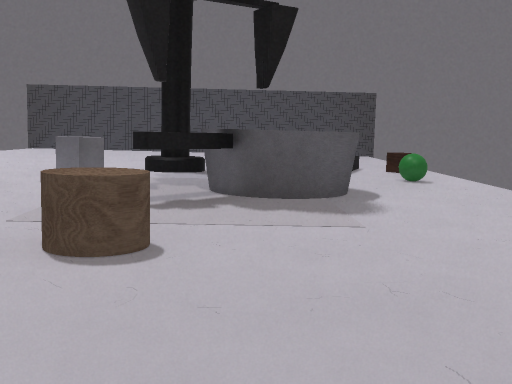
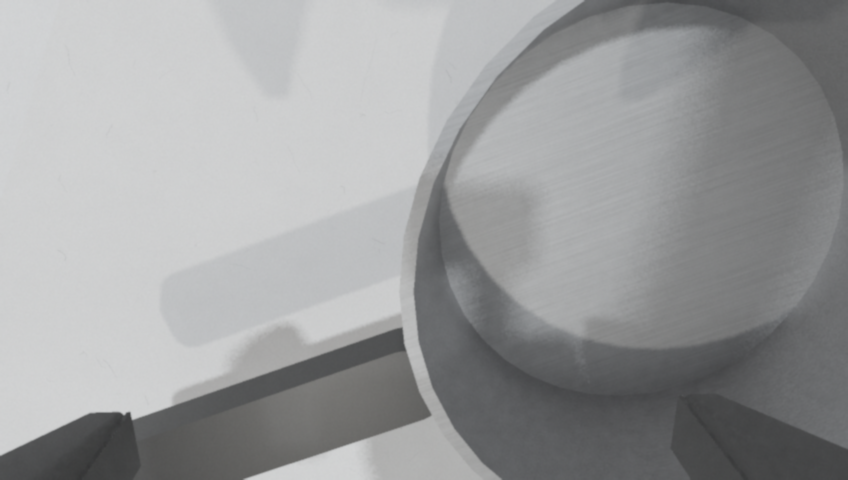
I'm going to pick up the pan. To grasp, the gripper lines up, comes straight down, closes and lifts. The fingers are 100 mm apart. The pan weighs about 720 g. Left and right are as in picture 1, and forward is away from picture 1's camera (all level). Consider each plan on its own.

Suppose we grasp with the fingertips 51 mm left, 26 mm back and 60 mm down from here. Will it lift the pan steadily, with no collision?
No.

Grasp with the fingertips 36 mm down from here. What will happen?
The fingers miss it, and close on air.

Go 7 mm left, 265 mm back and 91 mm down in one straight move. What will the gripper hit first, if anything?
The wooden cylinder

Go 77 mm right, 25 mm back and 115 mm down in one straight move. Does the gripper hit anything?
Yes.

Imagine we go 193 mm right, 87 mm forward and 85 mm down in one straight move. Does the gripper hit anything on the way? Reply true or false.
true
